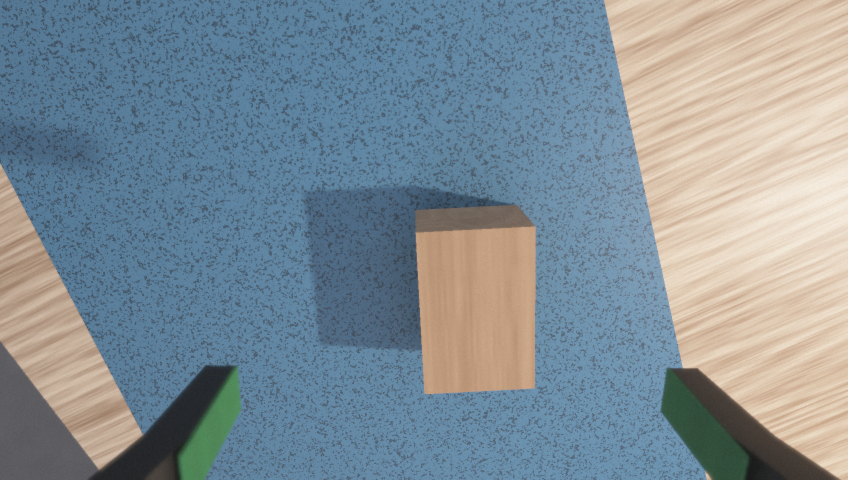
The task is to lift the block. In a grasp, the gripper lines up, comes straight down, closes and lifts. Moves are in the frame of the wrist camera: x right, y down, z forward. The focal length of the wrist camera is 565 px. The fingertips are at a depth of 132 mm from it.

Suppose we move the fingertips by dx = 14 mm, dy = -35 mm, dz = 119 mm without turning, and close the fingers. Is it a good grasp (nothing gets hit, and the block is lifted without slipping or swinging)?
Yes

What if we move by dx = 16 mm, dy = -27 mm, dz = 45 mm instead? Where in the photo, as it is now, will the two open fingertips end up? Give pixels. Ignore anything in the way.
(337, 264) and (652, 267)

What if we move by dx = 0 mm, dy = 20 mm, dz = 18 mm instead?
(262, 445) and (634, 446)

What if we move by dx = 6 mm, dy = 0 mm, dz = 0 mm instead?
(266, 387) and (689, 389)
